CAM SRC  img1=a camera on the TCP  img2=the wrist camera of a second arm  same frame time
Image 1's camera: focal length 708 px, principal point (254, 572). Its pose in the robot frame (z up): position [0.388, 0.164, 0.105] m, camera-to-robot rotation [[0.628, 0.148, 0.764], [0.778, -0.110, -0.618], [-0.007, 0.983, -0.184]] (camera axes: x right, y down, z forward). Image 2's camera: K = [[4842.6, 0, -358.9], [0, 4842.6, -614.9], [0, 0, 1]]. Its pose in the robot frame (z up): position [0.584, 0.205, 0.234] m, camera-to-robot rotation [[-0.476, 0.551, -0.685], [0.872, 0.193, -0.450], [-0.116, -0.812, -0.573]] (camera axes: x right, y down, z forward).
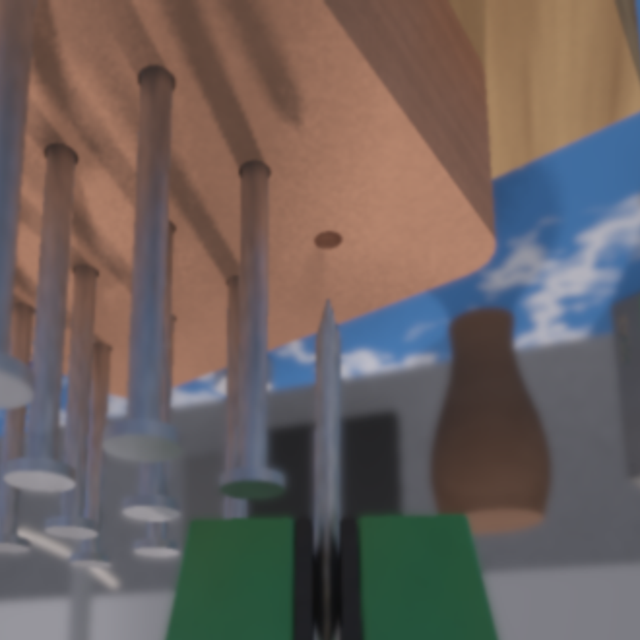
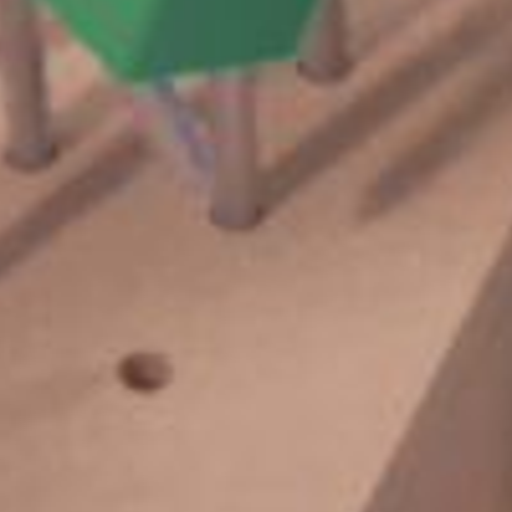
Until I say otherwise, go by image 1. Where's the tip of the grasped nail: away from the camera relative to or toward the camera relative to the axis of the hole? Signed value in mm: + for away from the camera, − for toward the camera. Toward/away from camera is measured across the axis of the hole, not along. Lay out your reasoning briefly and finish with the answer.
Image 1: tip at (328, 299), hole at (328, 240)
Image 2: tip at (209, 201), hole at (145, 371)
Let g be the gap along the axis, d the offset away from image 1's camera, and s the offset to the right in image 1
s ≈ -0.1 mm
In image 1 it looks 4.7 mm out along the axis: 0.81 g + 0.58 d = 4.7
In image 2 it looks 3.6 mm across the axis (right is positive): -0.86 d + 0.5 s = 3.6
Solving: g = 8.8 mm, d = -4.2 mm
Final answer: -4.2
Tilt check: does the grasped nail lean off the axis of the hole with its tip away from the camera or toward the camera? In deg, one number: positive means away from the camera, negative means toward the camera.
-18
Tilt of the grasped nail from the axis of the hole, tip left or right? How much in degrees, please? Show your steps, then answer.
Tip at (328, 299)
20 mm back along its center line: (327, 527)
If it were straight, that would be at (331, 520)
The difference has a component of 4.5 px left
At about 11.56 px/mm, that's 4.5 / 11.56 = 0.4 mm
Its tail end leans asin(0.4 / 20) = 1° that way, so its tip points right
Final answer: 1° right
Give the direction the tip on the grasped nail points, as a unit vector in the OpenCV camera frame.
[-0.01, -0.99, -0.12]
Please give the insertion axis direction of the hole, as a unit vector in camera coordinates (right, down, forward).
[0.01, -0.98, 0.18]
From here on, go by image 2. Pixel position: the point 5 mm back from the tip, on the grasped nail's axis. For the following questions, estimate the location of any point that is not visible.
(175, 140)
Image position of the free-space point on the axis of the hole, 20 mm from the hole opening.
(120, 64)
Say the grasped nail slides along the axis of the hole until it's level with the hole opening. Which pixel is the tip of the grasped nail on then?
(218, 333)
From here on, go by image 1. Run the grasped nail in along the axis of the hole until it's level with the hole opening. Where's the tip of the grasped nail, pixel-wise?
(327, 210)
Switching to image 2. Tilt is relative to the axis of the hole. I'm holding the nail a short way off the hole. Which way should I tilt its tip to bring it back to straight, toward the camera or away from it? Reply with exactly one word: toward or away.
toward
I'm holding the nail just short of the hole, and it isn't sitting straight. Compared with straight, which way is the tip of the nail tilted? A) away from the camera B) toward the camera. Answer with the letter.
A
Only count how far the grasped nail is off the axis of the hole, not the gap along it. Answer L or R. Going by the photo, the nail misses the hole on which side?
R
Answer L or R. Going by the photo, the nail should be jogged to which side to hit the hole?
L
